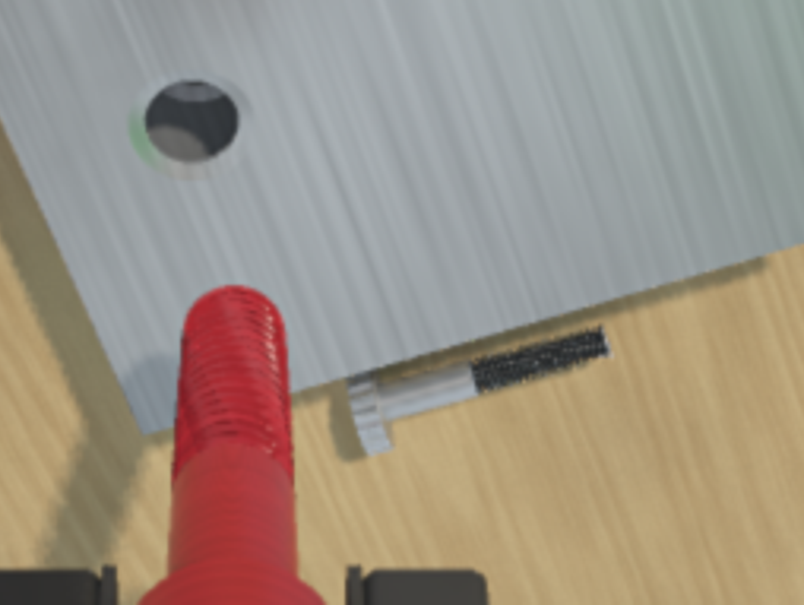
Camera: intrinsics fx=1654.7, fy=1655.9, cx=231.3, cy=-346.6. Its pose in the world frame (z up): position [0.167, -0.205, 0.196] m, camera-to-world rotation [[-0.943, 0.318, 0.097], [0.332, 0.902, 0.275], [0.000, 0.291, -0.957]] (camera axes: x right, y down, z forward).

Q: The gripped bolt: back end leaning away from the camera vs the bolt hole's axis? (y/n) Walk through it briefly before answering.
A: If it were straight, the gripped bolt would be seen about 39° from end-on
It's seen about 29° from end-on
Its back end leans 39 - 29 = 10° toward the camera, so its leading end points away from the camera
Answer: No
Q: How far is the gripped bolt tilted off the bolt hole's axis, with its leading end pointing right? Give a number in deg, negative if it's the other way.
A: 0
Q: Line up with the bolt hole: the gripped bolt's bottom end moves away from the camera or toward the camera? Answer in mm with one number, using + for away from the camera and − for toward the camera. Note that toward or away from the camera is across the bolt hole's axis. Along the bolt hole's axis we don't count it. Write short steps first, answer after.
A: Leading end at [233, 332], bolt hole at [191, 125]
Gap along the axis ≈ 35.4 mm
Pushed straight in, it lands at [233, 118]
Its miss has a component of 7.7 px toward the camera
Scale that way ≈ 7.72 px/mm
Offset = 7.7 / 7.72 = 1.0 mm
Answer: 1.0
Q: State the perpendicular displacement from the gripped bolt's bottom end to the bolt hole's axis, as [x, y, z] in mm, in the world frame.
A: [4.8, -0.7, 0.0]
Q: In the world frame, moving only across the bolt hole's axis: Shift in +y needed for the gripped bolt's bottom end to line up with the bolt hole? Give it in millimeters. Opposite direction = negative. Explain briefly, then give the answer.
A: Move right ≈ -4.7 mm, along [-0.94, 0.35, 0.00]
Move away from the camera ≈ 1.0 mm, along [0.35, 0.94, 0.00]
y: -4.7 × 0.35 + 1.0 × 0.94 = -0.7 mm
Answer: -0.7
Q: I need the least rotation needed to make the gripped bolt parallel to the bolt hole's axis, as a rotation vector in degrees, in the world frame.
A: [-10, 3, 0]
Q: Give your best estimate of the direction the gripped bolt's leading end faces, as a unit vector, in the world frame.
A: [0.06, 0.18, -0.98]
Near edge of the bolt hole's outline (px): [192, 83]
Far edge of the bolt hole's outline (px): [191, 167]
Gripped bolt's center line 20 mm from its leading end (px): [233, 460]
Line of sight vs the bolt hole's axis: 33°
